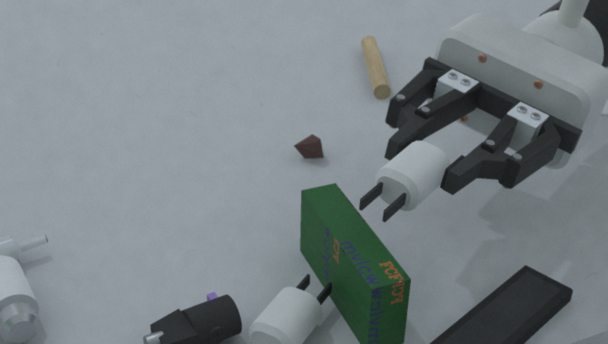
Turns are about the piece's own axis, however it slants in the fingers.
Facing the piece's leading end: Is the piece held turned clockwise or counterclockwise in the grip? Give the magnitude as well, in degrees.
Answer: counterclockwise, 5.0°
